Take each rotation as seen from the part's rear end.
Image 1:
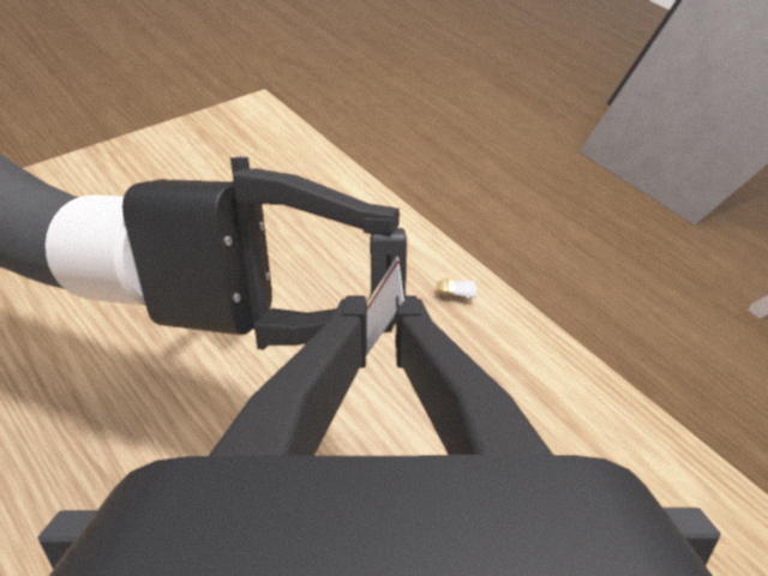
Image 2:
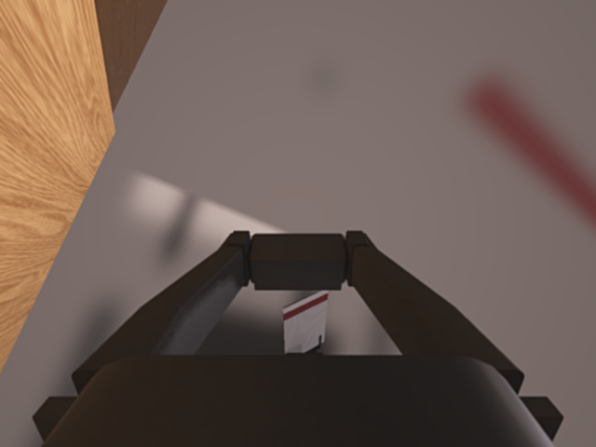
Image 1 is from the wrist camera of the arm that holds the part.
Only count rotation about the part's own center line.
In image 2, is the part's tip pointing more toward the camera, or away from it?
toward

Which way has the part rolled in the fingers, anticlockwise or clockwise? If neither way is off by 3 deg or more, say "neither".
clockwise
